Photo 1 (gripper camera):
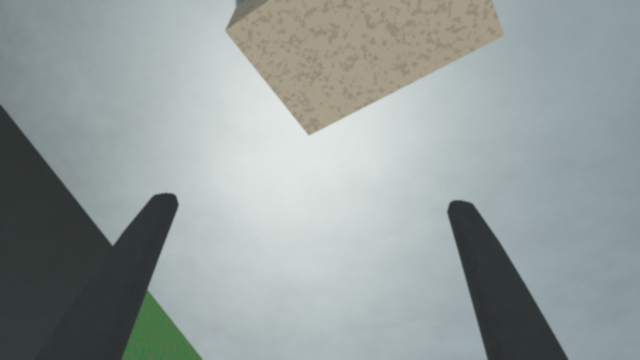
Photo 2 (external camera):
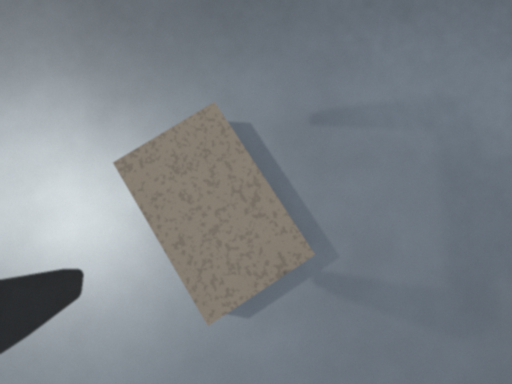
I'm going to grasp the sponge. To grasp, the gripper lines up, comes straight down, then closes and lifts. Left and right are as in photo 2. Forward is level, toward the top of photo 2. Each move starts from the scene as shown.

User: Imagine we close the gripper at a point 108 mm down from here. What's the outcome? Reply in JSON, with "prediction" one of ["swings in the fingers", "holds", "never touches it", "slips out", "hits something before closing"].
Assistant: {"prediction": "hits something before closing"}

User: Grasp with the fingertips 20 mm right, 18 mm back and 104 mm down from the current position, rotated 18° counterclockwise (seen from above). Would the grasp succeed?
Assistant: No

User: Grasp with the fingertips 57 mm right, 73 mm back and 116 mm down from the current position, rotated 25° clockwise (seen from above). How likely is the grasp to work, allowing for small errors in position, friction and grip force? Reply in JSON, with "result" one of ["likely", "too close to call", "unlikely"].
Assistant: {"result": "unlikely"}

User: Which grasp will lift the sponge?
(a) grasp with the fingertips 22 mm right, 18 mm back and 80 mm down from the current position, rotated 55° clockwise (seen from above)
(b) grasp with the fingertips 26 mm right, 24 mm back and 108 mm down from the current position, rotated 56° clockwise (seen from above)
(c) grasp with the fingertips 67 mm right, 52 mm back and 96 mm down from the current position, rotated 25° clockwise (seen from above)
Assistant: (b)

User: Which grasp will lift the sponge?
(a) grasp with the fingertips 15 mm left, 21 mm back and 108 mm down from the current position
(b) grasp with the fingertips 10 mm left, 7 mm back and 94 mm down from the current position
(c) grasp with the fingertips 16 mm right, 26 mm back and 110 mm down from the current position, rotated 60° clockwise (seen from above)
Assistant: (c)

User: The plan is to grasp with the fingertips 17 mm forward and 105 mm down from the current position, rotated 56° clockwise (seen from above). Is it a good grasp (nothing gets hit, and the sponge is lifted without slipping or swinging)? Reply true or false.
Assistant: true

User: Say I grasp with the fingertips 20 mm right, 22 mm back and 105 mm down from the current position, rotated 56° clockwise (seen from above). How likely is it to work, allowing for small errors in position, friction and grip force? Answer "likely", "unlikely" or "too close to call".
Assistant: likely

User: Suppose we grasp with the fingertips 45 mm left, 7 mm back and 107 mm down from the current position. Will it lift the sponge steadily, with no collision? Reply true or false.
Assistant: false

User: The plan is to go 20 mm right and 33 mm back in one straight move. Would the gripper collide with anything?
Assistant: No.
